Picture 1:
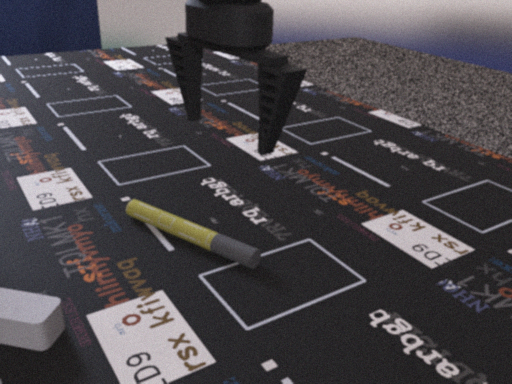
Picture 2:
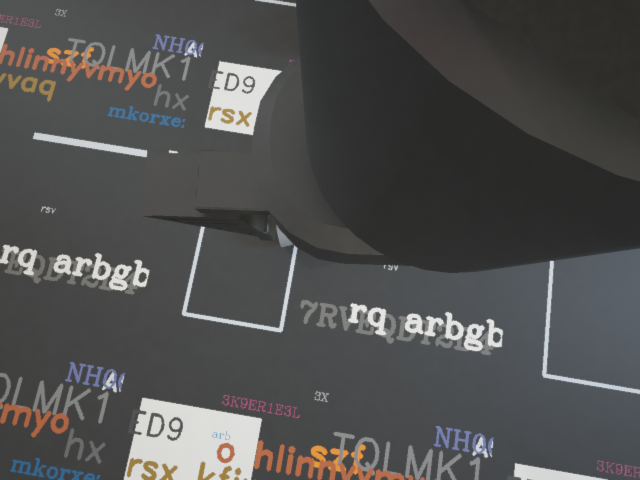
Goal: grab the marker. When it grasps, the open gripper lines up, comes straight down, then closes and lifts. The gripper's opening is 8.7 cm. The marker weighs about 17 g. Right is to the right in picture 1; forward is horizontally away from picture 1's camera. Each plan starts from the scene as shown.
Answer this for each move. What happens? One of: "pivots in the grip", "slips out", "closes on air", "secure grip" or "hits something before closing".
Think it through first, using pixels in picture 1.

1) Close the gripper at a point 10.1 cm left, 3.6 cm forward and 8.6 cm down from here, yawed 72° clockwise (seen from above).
Open fingertips: (83, 223) and (152, 188)
Their height above the table: 0.9 cm
Way in: clear.
Between the pads: nothing. They close 0.7 cm to the side of it.
Answer: closes on air

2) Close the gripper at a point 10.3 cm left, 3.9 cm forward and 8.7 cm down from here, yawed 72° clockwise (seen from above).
Open fingertips: (82, 223) and (150, 188)
Their height above the table: 0.8 cm
Way in: clear.
Between the pads: nothing. They close 0.9 cm to the side of it.
Answer: closes on air

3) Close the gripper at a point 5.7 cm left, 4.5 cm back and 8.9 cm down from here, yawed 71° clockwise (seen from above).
Open fingertips: (112, 286) and (186, 234)
Their height above the table: 0.6 cm
Way in: a finger hits the marker at (183, 221).
Answer: hits something before closing

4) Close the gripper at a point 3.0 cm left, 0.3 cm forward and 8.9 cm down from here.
Open fingertips: (166, 208) and (221, 249)
Their height above the table: 0.7 cm
Way in: a finger hits the marker at (230, 240).
Answer: hits something before closing
